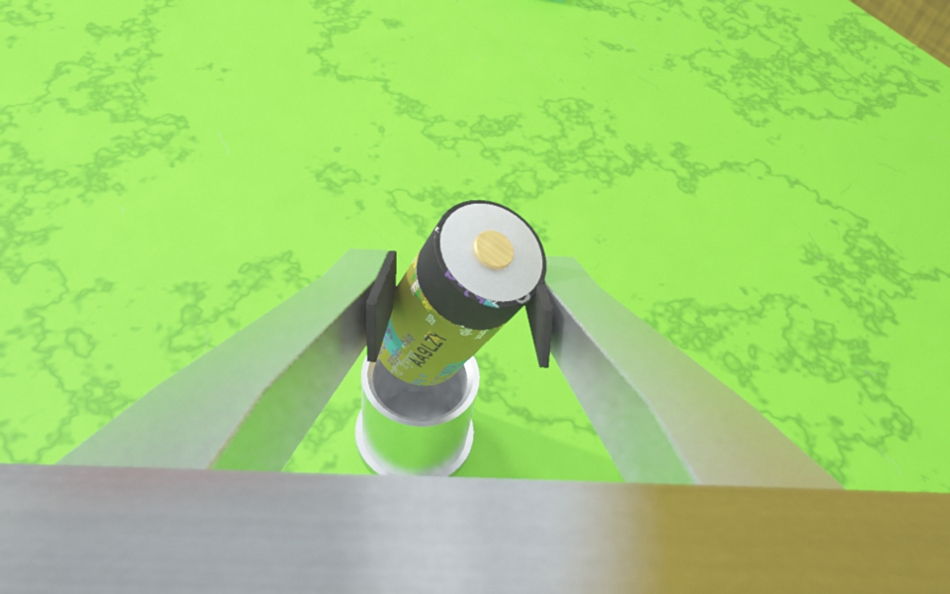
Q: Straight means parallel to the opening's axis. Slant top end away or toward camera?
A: away

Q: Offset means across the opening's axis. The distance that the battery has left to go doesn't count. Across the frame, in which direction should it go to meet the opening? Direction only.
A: right

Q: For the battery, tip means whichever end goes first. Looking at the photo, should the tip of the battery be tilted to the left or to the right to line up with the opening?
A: To the right.

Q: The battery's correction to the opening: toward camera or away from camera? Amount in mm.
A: Away from camera, 1.3 mm.

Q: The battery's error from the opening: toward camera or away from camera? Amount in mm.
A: Toward camera, 1.3 mm.
